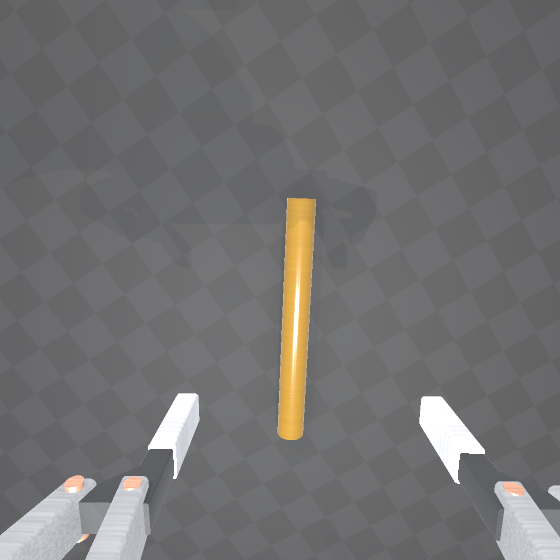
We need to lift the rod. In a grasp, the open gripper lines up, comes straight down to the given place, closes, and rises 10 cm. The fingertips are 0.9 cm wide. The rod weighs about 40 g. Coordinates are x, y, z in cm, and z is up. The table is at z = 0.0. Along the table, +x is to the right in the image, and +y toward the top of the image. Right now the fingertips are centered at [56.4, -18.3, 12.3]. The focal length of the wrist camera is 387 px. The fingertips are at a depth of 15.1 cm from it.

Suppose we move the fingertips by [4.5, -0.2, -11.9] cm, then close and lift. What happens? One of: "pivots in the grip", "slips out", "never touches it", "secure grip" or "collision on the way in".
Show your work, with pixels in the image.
Open fingertips: [300, 321] and [425, 322]
Their height above the table: 0.5 cm
Way in: a finger hits the rod at [295, 335].
Answer: collision on the way in

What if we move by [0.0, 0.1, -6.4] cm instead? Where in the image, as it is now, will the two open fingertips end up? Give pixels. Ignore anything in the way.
[224, 346] and [380, 347]

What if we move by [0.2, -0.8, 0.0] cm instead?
[204, 426] and [422, 429]
